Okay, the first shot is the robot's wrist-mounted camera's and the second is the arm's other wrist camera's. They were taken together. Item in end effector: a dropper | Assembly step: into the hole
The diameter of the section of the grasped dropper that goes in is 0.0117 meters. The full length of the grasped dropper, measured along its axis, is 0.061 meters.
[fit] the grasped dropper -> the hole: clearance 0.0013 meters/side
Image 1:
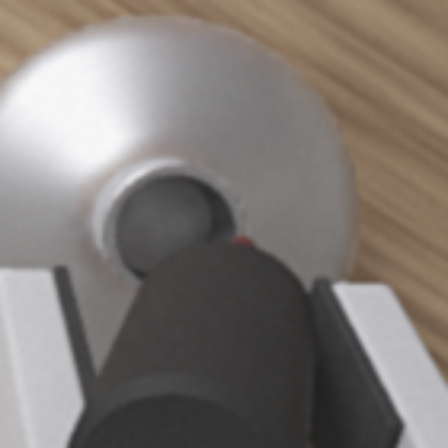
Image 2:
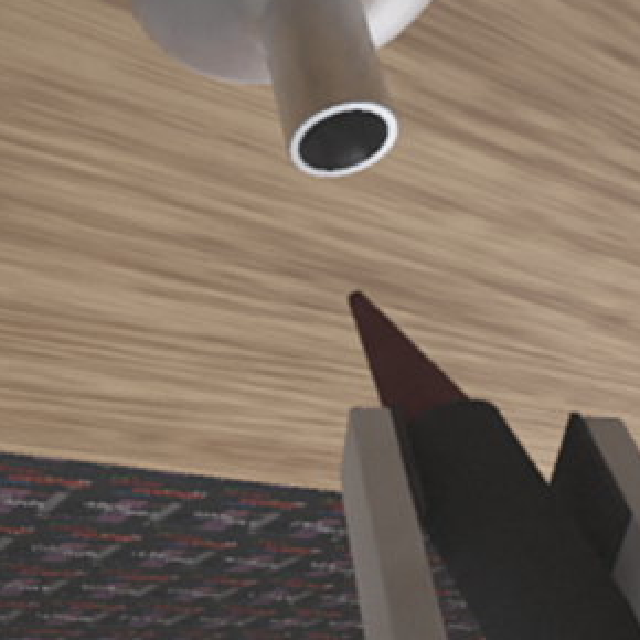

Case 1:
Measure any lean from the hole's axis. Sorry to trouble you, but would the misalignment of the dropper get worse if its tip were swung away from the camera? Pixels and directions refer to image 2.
Yes

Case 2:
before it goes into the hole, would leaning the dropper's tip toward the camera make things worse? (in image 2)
no

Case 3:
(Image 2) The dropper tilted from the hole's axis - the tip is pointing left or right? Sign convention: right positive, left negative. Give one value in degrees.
-14

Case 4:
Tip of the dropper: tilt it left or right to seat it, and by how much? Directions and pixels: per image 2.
Right by 14°

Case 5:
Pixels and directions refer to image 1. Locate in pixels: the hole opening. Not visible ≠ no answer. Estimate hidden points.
[175, 233]

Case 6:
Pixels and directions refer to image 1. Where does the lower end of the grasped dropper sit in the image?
[243, 246]

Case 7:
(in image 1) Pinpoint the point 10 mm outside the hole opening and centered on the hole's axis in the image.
[183, 238]

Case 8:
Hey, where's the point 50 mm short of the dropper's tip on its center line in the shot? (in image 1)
[194, 428]

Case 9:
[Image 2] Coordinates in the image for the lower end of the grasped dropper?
[354, 296]

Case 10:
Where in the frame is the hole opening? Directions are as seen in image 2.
[343, 141]

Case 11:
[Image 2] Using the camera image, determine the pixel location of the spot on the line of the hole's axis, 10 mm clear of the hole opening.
[357, 193]

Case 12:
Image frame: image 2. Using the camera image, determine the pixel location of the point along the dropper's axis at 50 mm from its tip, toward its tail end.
[546, 606]

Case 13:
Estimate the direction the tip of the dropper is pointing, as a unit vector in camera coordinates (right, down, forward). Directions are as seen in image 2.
[-0.31, -0.73, 0.61]

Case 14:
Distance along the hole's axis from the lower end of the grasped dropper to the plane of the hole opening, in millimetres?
27.3 mm

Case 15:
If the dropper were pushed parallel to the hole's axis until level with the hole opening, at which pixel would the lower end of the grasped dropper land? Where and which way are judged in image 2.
[316, 146]

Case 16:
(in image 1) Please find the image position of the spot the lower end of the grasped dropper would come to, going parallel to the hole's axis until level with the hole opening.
[210, 231]

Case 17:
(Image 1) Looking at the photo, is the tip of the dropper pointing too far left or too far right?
It's pointing too far right.

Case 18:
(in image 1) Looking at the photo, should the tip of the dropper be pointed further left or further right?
It should be pointed further left.
